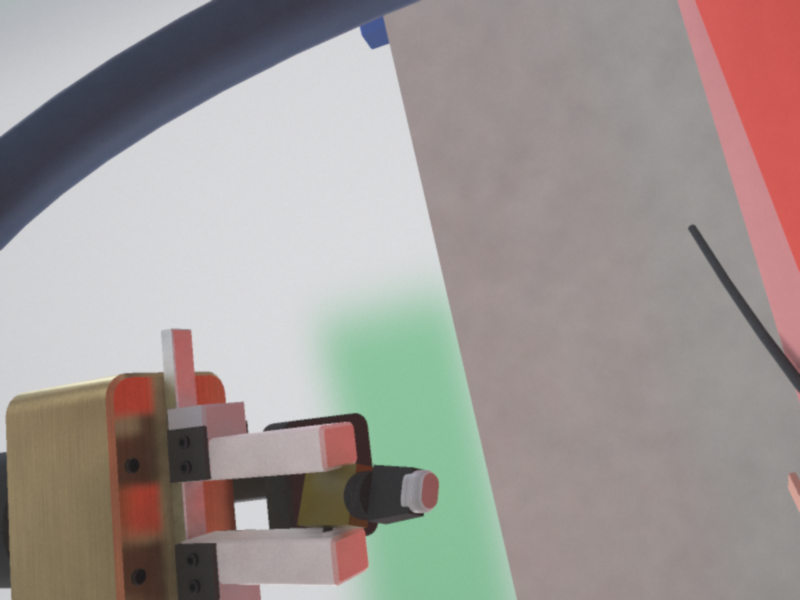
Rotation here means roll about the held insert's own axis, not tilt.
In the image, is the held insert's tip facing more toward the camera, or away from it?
Toward
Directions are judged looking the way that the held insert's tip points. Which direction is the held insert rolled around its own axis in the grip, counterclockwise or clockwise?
Counterclockwise
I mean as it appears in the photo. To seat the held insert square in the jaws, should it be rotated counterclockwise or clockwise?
Counterclockwise
